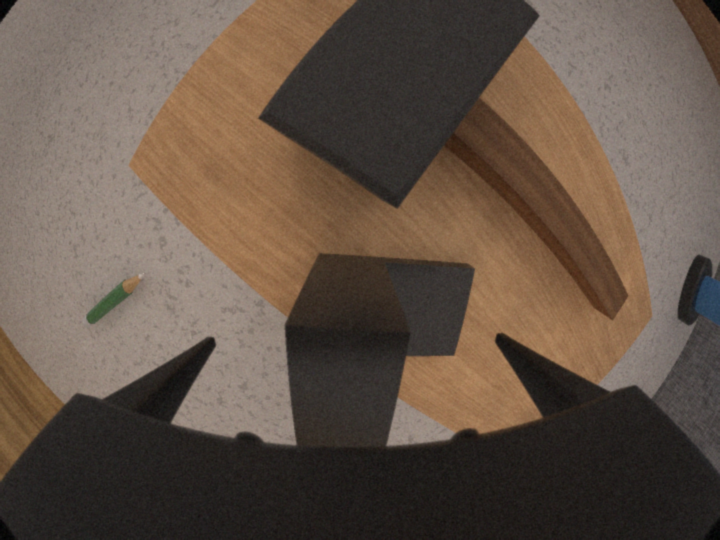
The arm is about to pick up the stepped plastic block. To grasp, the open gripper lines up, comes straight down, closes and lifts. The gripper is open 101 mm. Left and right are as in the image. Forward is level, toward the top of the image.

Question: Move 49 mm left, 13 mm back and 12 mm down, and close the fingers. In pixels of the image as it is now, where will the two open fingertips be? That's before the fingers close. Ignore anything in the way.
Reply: [149, 341] and [359, 355]

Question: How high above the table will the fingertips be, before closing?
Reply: 43 mm

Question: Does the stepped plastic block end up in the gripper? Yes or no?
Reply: No

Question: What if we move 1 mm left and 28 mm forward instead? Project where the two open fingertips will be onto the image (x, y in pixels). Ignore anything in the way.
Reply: [195, 266] and [507, 263]

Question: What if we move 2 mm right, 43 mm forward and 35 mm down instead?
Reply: [240, 209] and [477, 208]

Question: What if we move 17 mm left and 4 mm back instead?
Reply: [181, 345] and [451, 350]
